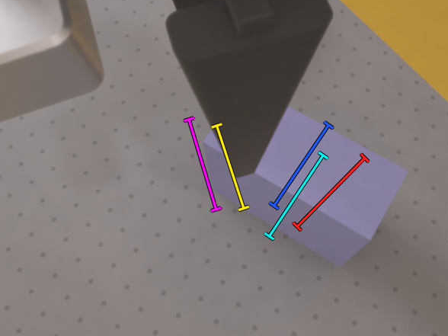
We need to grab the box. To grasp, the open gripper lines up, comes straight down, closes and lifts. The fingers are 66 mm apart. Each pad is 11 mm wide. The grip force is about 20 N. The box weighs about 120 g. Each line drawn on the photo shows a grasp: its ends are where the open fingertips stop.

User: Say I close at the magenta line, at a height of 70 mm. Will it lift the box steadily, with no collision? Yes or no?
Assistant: No
